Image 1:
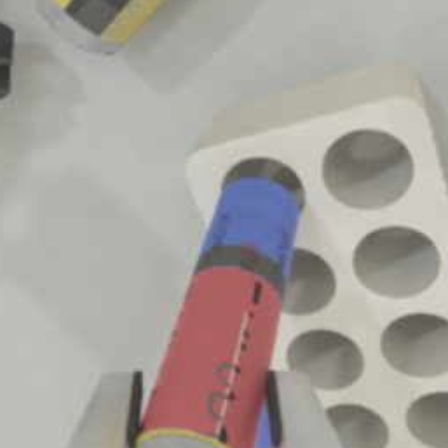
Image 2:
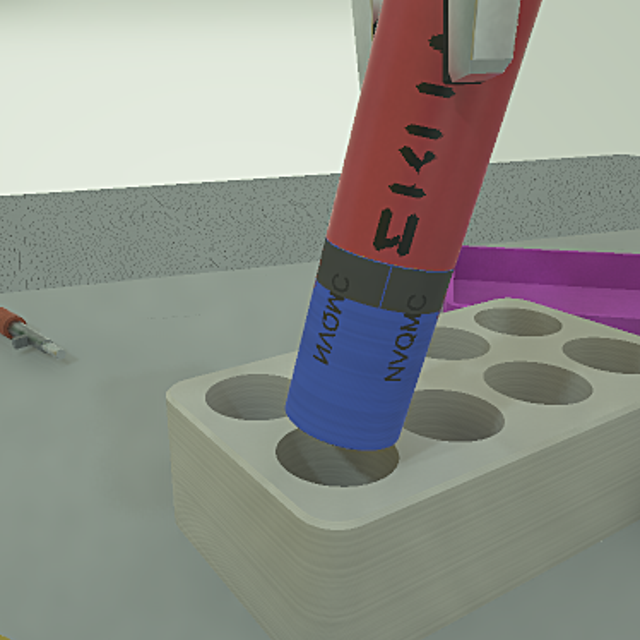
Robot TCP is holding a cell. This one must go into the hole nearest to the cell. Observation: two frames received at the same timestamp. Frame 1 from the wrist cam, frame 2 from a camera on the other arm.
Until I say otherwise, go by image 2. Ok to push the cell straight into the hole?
No. Swing the cell's rear end 12° left and 3° towards the camera, pivoting on its leading end. Then slide it straight in.
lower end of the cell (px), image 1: (258, 209)
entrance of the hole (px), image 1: (262, 195)
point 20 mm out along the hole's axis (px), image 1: (250, 234)
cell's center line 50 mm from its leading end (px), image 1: (215, 371)
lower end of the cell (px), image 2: (341, 421)
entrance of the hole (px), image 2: (336, 452)
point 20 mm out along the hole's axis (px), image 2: (341, 351)
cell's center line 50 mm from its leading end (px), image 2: (424, 129)
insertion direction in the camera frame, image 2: [0.02, 0.90, 0.44]
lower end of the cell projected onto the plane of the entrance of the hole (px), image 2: (339, 451)
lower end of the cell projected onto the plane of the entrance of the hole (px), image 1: (262, 197)
